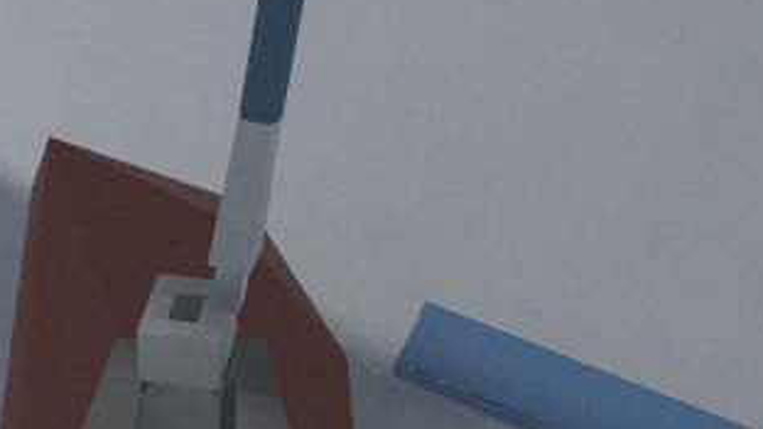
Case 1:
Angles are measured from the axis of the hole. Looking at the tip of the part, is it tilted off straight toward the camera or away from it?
Toward
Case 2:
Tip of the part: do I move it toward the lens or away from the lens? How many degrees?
Away from the lens, 14°
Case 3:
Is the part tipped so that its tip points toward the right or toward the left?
Its tip points toward the left.
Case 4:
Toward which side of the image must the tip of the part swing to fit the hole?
Right
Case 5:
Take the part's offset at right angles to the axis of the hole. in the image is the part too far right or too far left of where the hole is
too far right
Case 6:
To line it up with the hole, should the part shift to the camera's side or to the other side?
the other side
